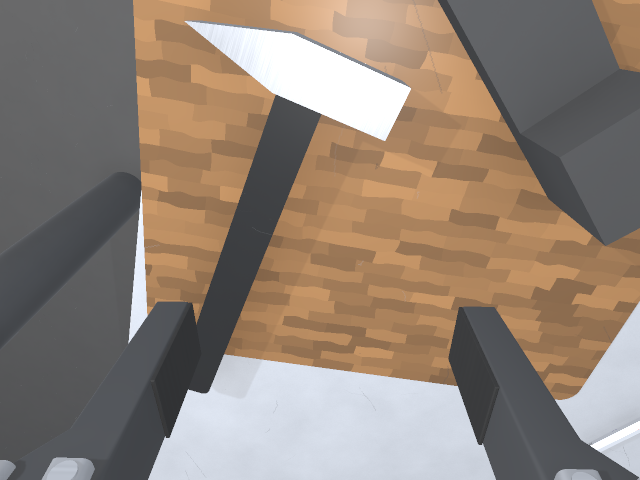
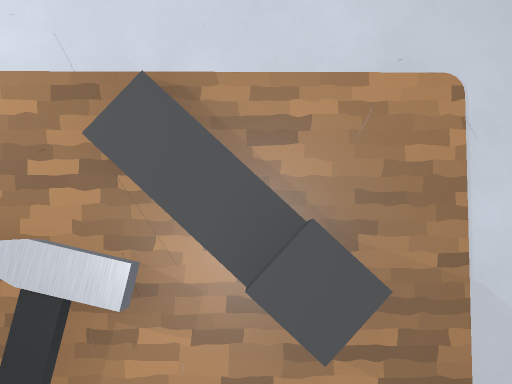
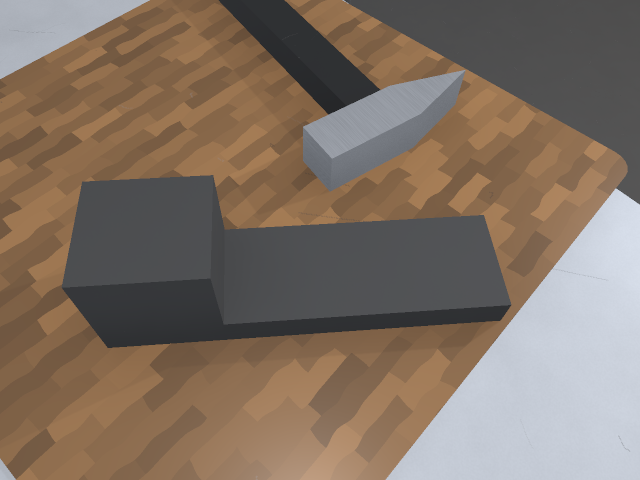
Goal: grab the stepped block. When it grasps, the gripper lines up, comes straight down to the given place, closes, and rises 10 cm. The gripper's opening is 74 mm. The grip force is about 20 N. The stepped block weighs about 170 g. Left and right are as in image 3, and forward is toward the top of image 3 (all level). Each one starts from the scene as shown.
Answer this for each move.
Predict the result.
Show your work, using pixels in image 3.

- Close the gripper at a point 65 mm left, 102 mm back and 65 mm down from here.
Open fingertips: (8, 271) and (158, 140)
Their height above the table: 48 mm
Way in: clear.
The fingers overlap it by 4 mm from their tips.
They meet a corner or a slope.
That's too steep for friction to hold.
Answer: It slips out as the fingers close.

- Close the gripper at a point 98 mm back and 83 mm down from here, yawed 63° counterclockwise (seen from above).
Open fingertips: (231, 160) and (312, 292)
Their height above the table: 30 mm
Way in: clear.
Between the pads: nothing. They close 5 mm to the side of it.
Answer: The fingers miss it, and close on air.
